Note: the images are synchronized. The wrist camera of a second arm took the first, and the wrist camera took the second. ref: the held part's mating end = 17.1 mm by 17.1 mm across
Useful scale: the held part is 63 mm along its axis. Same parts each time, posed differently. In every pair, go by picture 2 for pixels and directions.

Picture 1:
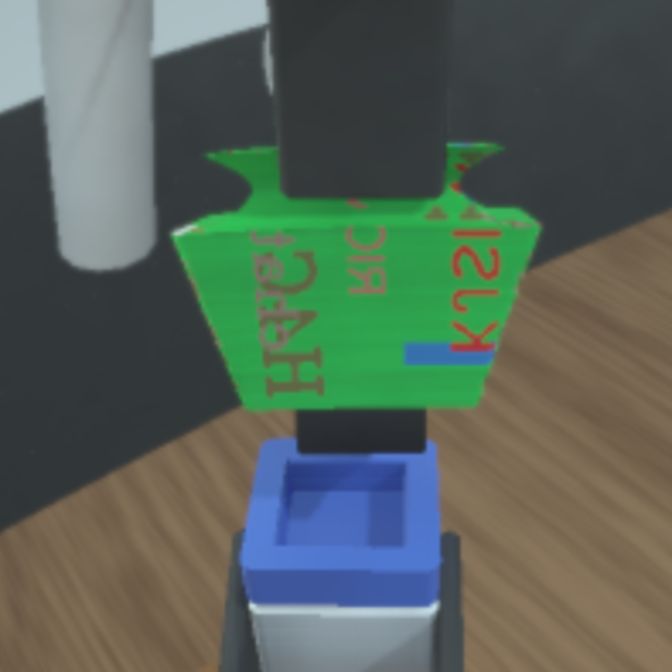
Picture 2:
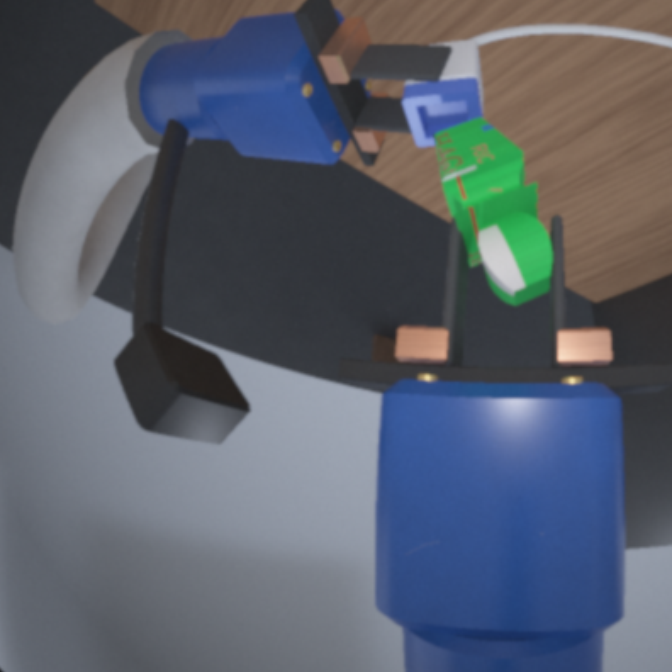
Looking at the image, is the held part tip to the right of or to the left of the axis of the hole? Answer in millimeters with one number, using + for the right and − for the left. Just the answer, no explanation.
5
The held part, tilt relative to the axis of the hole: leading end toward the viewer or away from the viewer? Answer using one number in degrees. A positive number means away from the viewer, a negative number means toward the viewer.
4
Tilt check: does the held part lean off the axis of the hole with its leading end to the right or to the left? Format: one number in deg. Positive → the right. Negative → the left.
-19
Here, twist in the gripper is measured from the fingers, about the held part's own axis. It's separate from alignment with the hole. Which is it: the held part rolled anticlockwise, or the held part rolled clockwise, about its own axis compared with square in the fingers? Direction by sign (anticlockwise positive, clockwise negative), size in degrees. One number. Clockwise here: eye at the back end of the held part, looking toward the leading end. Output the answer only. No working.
0
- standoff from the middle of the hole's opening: 8 mm

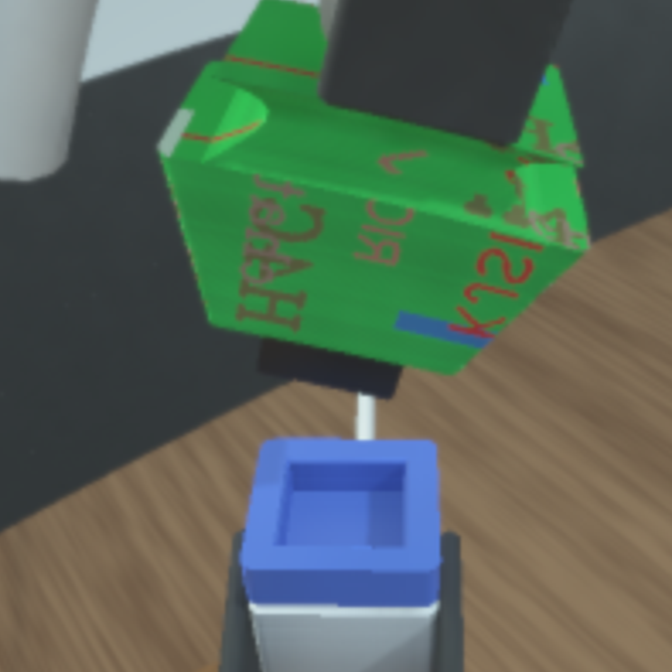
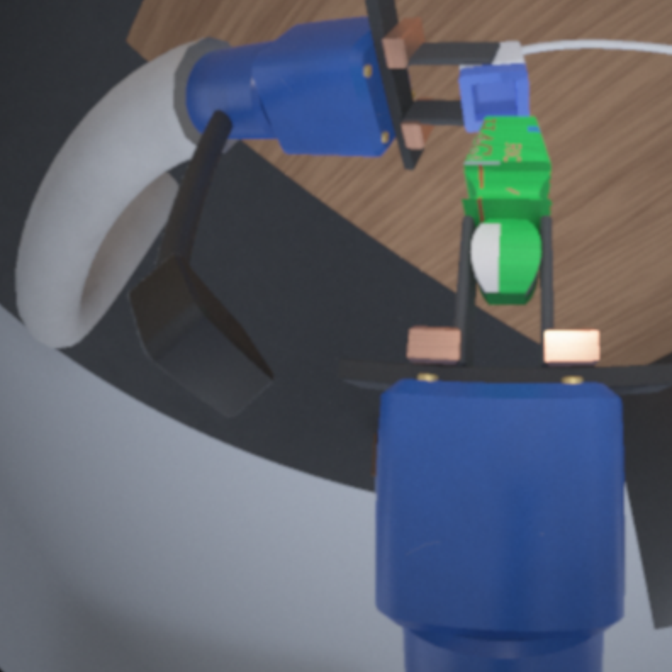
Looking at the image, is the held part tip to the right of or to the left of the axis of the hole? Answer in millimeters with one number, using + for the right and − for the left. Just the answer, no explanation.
5
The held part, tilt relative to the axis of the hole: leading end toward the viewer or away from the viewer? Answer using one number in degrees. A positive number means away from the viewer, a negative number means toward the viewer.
-14
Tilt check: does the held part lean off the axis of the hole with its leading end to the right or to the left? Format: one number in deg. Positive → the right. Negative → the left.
8
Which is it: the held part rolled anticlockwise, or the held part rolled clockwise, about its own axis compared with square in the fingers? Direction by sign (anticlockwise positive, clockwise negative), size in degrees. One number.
-2
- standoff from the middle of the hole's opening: 23 mm

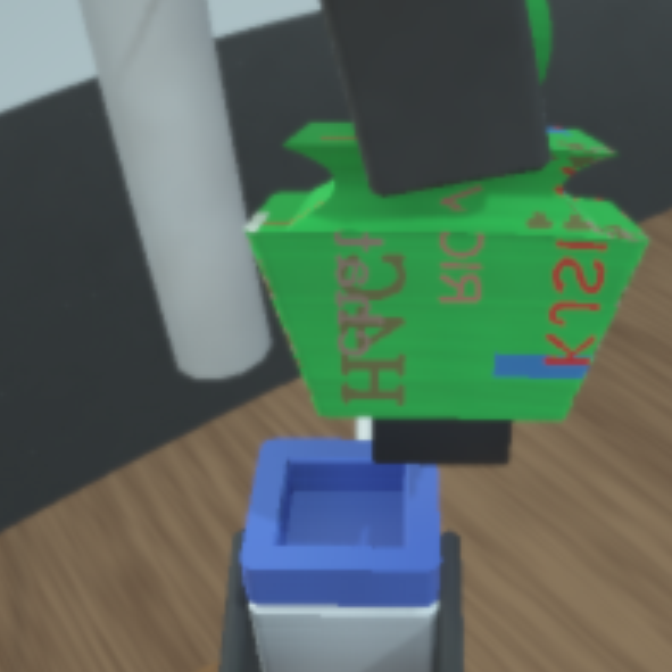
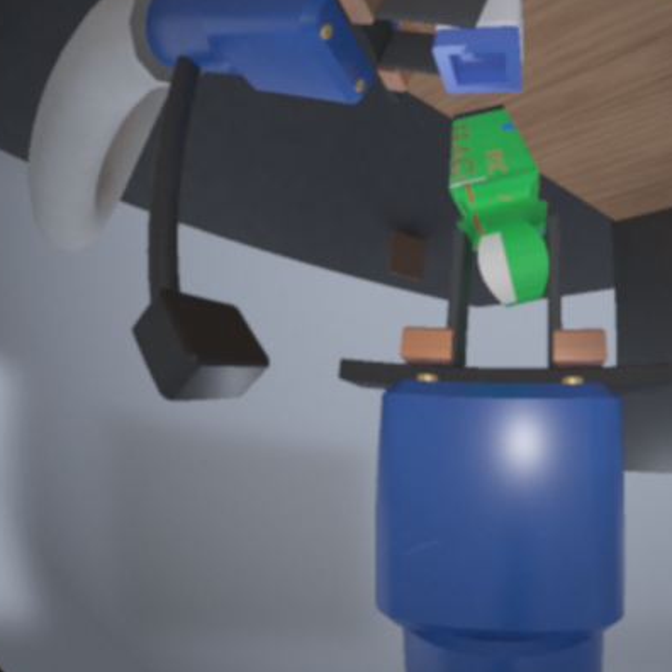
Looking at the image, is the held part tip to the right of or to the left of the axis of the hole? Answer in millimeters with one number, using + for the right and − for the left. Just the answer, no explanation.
1
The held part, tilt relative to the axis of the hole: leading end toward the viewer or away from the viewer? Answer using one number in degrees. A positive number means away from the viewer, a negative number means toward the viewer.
2
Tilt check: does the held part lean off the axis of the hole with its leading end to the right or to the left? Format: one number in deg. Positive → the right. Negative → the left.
-14
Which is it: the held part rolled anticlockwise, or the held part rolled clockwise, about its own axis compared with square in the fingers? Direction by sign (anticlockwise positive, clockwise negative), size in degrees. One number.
0
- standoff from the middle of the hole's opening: 12 mm

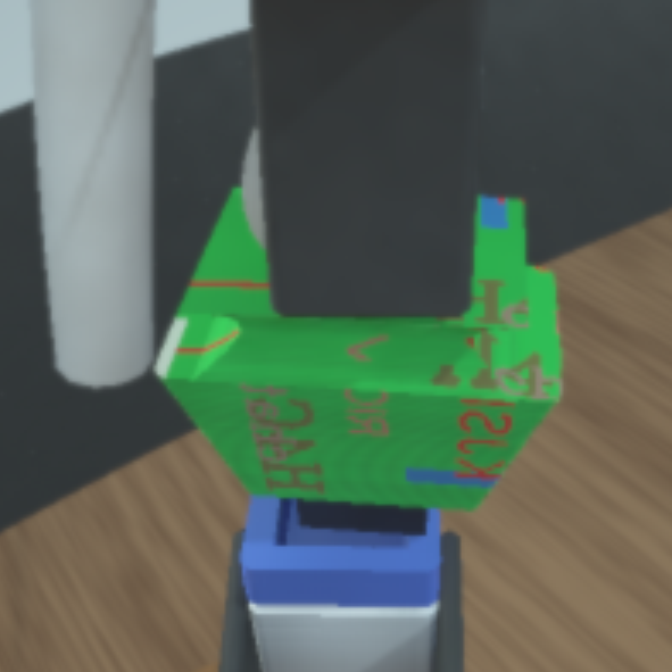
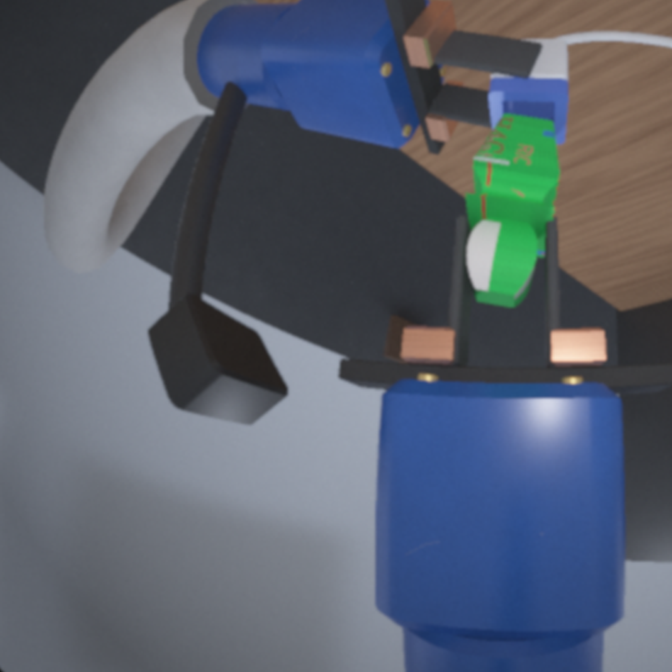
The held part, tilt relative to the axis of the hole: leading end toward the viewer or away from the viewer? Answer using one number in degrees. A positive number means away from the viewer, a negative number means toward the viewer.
-1
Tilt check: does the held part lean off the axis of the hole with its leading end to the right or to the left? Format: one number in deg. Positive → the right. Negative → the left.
6
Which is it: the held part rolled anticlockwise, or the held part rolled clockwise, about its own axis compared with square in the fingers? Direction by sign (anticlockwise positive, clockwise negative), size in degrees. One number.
-4
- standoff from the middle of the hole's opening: 3 mm

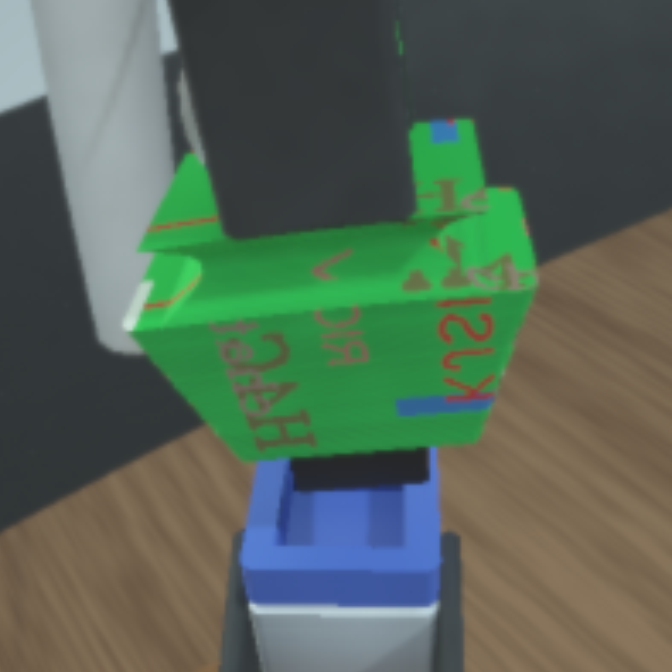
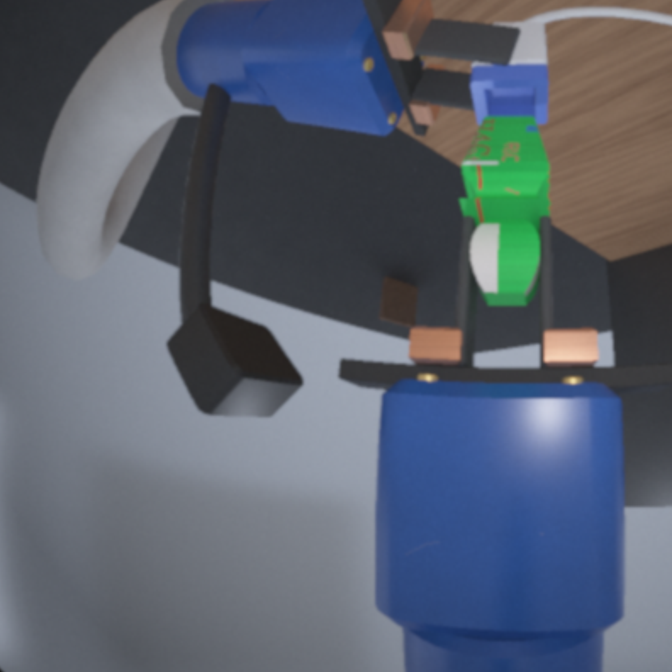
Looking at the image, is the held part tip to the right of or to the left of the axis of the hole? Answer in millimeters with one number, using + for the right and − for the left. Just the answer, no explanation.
0
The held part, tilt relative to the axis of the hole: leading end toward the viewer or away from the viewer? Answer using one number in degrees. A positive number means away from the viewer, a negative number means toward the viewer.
6
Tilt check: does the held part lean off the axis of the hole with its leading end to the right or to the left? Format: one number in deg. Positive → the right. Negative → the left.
2
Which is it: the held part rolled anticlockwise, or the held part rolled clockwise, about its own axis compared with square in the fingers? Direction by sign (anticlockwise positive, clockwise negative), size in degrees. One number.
0
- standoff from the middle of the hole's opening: 10 mm
